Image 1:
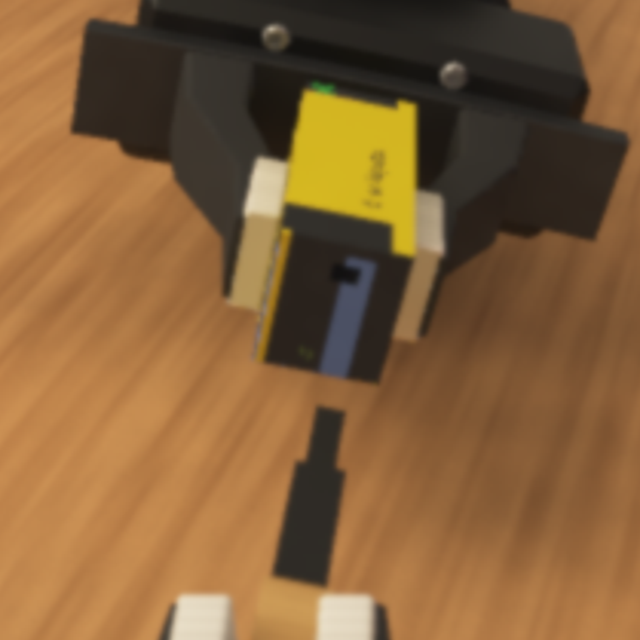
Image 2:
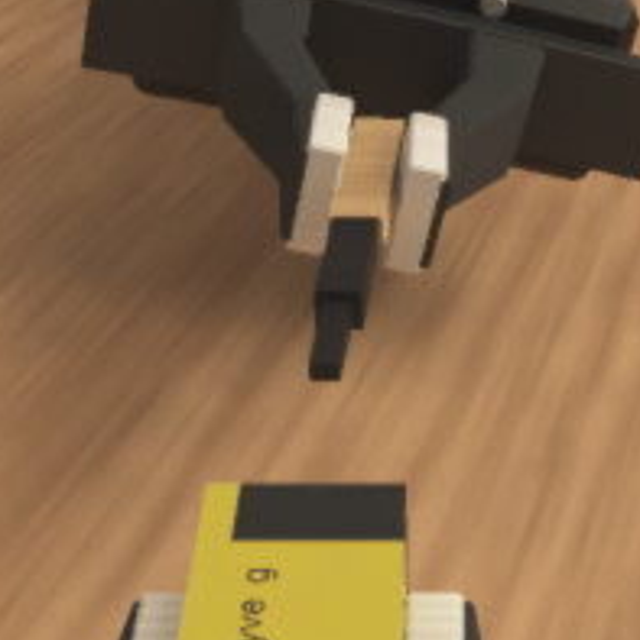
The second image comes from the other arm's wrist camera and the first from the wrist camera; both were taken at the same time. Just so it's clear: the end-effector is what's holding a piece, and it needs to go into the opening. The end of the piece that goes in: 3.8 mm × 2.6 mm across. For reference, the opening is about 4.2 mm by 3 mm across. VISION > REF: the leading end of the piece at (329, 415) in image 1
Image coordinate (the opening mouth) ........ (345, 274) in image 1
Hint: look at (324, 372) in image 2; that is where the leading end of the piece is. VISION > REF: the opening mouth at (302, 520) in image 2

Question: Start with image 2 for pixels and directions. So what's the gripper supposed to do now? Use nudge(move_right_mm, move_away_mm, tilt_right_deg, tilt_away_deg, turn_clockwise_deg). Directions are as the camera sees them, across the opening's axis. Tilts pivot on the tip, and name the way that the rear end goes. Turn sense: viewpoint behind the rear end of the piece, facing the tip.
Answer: nudge(-0.6, -3.0, -3, 0, 0)
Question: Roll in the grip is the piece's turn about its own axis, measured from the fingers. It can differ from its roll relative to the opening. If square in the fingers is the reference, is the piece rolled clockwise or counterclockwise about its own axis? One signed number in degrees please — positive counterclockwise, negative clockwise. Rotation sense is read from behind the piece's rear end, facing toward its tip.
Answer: -13
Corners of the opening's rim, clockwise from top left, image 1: (333, 262), (362, 268), (357, 286), (329, 280)
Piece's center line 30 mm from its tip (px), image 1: (300, 571)
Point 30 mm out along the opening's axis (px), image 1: (335, 392)
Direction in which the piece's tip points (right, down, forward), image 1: [0.06, -0.66, 0.75]
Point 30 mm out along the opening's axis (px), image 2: (321, 355)
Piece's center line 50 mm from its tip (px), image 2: (367, 184)
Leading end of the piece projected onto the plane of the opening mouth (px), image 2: (305, 543)
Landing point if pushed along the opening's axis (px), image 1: (340, 292)
